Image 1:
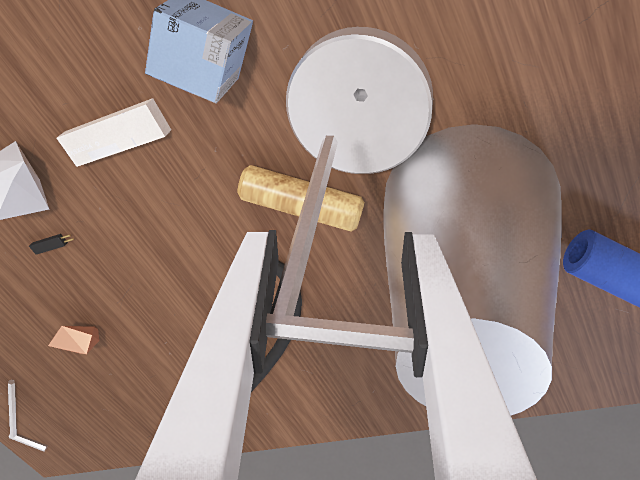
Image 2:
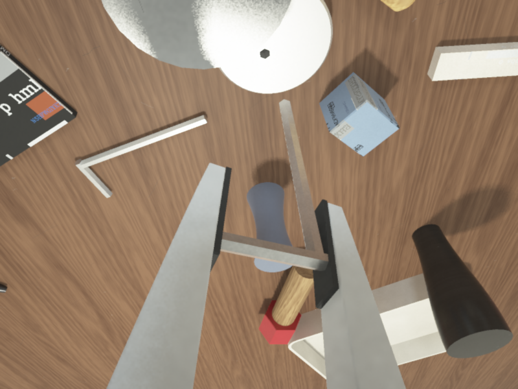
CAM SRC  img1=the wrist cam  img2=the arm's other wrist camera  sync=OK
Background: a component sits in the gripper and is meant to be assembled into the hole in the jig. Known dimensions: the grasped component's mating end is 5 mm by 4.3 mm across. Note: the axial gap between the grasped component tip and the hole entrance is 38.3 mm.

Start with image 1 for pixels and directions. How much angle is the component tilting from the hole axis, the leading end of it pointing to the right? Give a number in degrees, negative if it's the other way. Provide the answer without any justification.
-4
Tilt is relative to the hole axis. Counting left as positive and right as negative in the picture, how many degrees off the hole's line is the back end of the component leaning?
-4°
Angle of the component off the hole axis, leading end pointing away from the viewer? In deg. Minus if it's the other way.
-1
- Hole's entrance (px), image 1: (360,95)
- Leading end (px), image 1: (330,141)
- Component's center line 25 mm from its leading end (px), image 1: (317,184)
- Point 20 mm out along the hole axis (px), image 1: (351,118)
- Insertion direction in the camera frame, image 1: [0.20, -0.59, 0.78]
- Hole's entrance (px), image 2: (264,53)
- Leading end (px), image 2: (284,104)
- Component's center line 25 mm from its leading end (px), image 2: (292,141)
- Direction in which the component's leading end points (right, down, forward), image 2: [-0.06, -0.68, 0.73]
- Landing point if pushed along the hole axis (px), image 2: (272,56)
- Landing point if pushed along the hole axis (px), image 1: (349,94)
